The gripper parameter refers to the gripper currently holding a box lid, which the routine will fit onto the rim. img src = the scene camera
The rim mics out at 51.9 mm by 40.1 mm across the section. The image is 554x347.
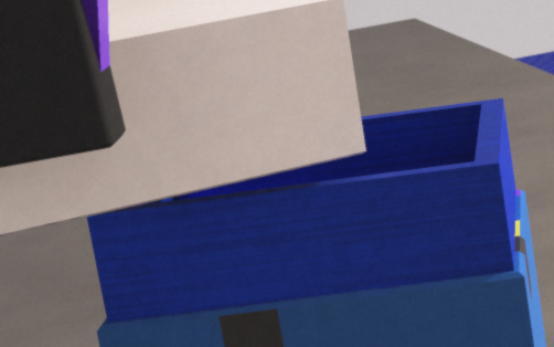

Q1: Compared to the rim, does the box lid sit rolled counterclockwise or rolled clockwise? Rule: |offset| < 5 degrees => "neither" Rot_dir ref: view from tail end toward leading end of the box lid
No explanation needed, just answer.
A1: Counterclockwise

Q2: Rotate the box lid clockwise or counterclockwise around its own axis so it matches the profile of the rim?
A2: Clockwise

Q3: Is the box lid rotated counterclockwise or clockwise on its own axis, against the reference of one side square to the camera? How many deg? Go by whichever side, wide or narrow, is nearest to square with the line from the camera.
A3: Counterclockwise, 11.7 degrees

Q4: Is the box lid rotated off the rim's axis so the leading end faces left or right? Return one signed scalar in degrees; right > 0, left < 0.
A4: -0.4

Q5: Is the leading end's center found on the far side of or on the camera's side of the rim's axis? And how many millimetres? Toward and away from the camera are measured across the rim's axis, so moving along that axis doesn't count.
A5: Camera's side, 4.9 mm

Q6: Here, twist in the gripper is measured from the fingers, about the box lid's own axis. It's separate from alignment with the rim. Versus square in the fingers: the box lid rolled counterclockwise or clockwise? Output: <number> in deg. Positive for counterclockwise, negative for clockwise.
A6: +26.8

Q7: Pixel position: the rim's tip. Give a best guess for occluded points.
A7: [310, 152]

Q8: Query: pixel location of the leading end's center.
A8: [103, 173]

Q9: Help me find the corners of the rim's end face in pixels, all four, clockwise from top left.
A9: [151, 143], [503, 97], [498, 162], [86, 216]

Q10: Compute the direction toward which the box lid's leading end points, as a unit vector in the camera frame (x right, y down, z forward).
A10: [0.12, 0.96, 0.24]

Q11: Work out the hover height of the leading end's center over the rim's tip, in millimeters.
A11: 3.1 mm

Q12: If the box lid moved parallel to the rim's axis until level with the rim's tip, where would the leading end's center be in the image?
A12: [108, 196]
